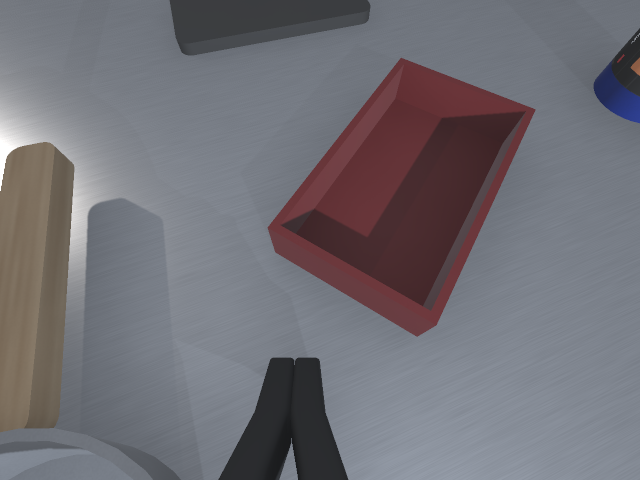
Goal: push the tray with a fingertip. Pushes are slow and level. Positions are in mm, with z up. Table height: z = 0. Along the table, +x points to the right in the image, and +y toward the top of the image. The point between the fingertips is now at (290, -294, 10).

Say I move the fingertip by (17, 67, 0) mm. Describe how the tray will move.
It slides, and turns clockwise by about 10° (seen from above).
